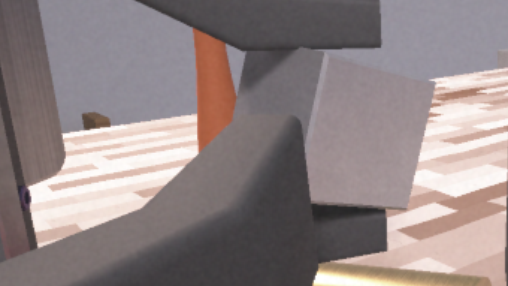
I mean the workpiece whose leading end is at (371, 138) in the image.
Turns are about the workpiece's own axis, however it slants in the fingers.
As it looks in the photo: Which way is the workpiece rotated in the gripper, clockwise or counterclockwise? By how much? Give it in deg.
17.8° clockwise
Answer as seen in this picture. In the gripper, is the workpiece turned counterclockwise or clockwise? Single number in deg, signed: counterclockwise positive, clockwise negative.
-17.8
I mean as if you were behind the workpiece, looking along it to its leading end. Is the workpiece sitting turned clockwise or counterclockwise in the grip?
Counterclockwise
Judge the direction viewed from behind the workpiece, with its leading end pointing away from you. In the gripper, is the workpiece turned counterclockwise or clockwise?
Counterclockwise
